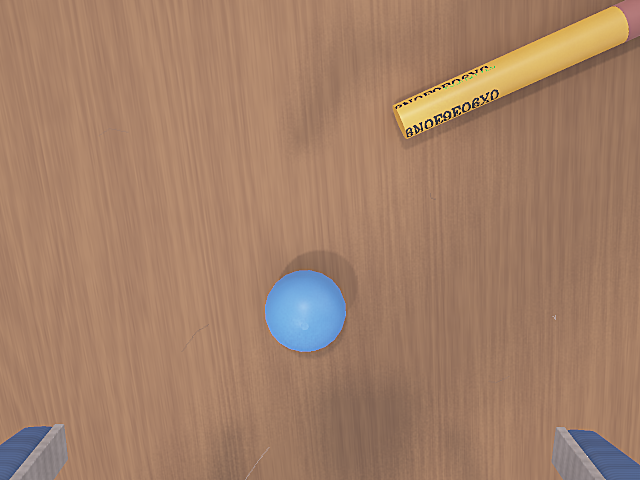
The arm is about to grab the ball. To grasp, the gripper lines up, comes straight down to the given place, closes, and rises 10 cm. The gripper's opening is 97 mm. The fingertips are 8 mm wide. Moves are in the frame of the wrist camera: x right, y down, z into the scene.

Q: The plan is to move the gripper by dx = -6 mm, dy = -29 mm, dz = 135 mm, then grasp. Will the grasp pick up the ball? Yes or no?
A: No

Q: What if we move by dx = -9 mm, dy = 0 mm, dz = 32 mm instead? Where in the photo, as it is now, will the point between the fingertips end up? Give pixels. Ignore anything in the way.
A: (277, 396)
